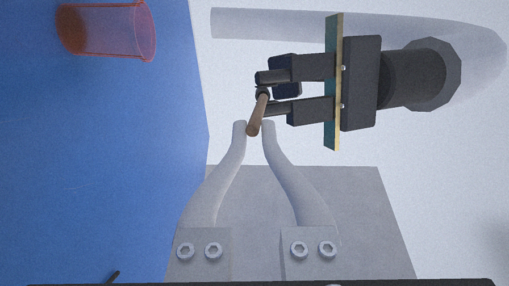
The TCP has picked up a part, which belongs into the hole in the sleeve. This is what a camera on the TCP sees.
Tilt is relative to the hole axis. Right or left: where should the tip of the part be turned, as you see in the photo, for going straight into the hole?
left
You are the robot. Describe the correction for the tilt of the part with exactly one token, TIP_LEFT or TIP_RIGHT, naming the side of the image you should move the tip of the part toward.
TIP_LEFT
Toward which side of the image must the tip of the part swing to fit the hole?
Left
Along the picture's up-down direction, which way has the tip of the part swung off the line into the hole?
Upward
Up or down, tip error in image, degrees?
Up 6°
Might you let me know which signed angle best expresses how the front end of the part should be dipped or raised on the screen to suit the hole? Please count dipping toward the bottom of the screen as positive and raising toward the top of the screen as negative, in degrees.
+6°
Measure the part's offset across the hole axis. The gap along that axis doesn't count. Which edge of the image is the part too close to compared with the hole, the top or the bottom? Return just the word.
top
